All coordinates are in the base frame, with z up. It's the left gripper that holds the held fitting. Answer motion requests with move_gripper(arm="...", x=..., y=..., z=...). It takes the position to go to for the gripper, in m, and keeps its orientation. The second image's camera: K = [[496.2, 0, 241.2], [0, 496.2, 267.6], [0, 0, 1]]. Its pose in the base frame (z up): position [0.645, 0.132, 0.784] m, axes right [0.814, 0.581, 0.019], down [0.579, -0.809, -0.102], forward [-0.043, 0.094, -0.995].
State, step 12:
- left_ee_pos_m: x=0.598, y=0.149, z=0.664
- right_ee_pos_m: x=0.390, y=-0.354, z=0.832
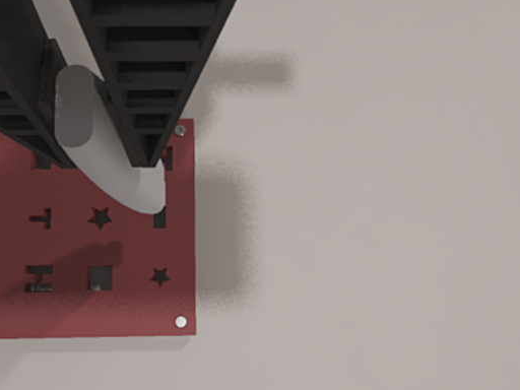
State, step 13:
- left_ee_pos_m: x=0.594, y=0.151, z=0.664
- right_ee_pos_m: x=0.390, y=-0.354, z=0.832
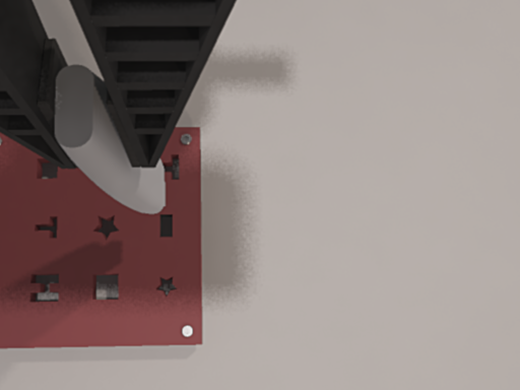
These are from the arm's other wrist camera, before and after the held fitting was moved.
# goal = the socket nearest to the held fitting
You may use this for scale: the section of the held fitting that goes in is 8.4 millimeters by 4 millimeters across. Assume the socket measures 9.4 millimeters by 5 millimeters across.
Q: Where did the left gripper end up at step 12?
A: x=0.598, y=0.149, z=0.664
